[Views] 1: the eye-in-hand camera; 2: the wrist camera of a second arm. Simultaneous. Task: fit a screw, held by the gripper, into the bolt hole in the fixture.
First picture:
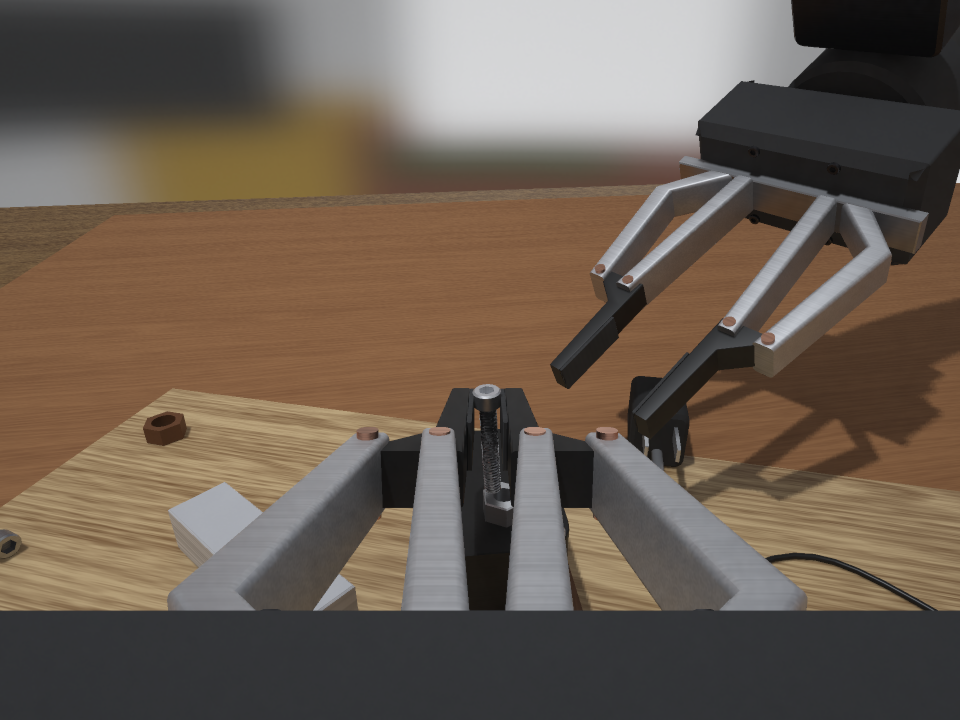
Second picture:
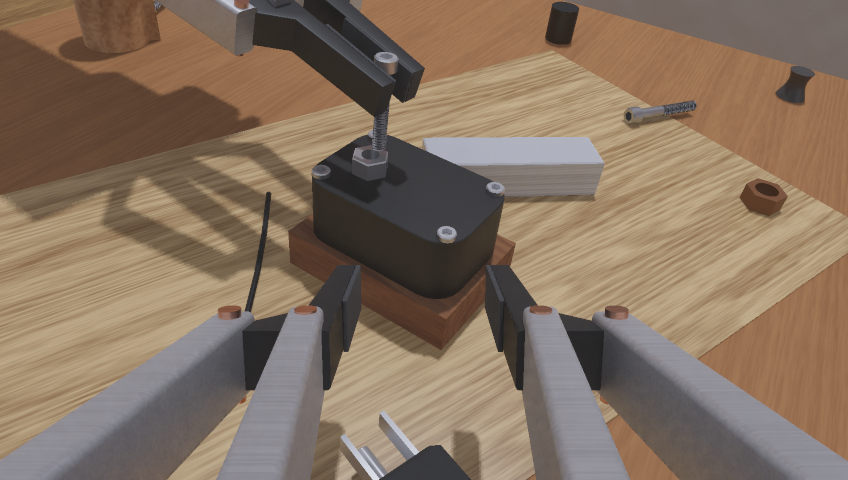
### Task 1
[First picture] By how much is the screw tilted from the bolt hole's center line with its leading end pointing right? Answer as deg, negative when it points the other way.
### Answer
3.1

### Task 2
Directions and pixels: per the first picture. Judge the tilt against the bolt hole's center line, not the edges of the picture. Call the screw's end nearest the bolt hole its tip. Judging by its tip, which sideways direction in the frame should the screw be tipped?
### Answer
Left

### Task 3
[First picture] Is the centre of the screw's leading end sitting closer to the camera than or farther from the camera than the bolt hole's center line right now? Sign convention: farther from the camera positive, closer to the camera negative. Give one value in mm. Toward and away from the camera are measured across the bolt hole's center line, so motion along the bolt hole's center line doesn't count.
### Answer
1

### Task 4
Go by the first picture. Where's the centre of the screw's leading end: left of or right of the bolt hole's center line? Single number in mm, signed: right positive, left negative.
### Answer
-3

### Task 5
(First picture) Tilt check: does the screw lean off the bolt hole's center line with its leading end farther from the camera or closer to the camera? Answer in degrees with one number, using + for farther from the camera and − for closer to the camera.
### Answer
0.4
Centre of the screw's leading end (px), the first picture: (492, 488)
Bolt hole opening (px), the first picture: (503, 494)
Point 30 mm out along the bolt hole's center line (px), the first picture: (505, 407)
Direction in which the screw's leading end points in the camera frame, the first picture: [0.05, 0.89, 0.45]
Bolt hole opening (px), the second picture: (370, 154)
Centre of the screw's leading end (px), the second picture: (378, 147)
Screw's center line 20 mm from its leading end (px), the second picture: (383, 95)
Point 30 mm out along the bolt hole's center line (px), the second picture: (373, 75)
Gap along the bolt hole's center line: 2 mm
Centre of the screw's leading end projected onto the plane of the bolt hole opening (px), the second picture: (378, 151)
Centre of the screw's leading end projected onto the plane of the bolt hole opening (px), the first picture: (492, 493)
